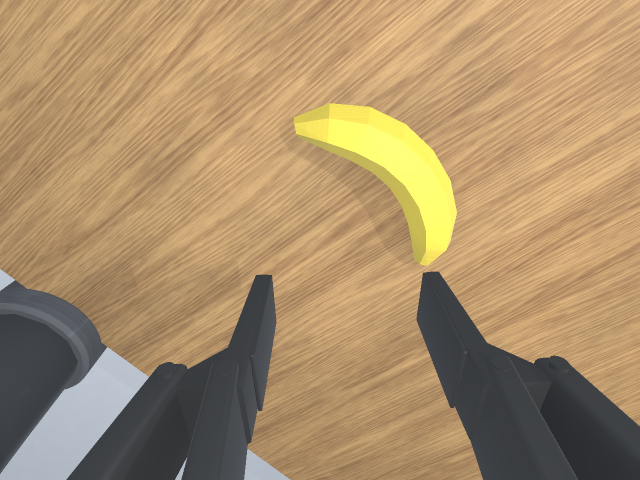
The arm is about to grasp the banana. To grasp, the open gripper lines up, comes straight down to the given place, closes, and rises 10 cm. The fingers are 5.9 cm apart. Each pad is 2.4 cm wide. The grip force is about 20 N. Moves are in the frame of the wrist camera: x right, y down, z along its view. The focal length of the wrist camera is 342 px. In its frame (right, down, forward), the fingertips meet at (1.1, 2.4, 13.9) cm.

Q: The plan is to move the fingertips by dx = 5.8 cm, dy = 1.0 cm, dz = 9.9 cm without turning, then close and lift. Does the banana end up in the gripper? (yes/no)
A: no
